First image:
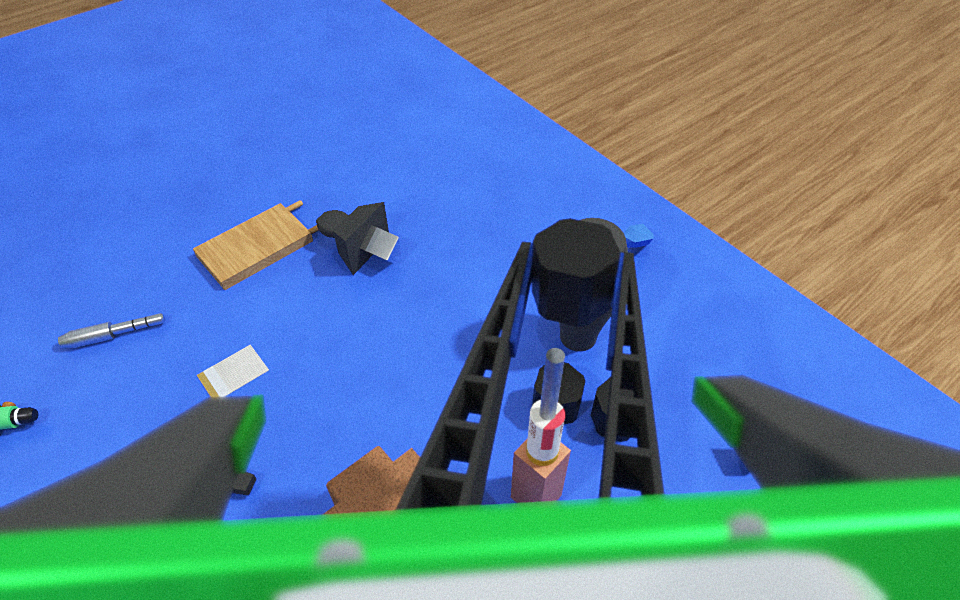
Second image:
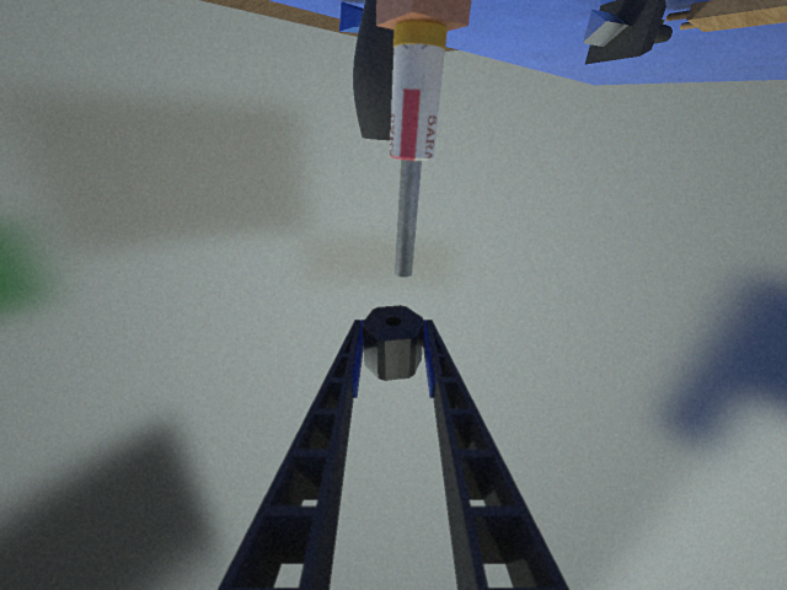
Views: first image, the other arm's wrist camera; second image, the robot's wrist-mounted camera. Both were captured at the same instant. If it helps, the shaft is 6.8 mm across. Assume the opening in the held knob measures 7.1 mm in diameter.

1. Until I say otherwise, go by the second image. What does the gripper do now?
Tilt the held knob's tail end 2° left and 3° to the near side, pivoting on its leading end. Move the held knob 2.8 mm right and 6.2 mm to the near side. Then push it straight on.
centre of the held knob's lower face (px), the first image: (571, 297)
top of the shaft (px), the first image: (555, 355)
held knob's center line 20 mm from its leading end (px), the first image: (575, 253)
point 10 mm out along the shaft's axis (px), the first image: (557, 339)
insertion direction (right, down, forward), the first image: [0.01, 0.64, 0.77]
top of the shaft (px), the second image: (403, 273)
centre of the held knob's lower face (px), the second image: (393, 321)
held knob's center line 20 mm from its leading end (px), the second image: (393, 355)
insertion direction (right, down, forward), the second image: [0.05, -0.88, -0.47]
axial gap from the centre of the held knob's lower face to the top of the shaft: 26.2 mm
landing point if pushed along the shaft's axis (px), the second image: (396, 266)
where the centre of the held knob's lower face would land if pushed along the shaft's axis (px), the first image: (564, 342)

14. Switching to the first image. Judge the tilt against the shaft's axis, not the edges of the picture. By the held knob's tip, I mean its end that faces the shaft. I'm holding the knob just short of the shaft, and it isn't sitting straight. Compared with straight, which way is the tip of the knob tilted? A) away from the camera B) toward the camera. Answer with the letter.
B

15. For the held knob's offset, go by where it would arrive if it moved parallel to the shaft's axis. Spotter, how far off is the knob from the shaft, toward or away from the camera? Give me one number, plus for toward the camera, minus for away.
-6.3 mm

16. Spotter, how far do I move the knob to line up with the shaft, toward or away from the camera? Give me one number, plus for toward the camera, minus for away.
+6.3 mm
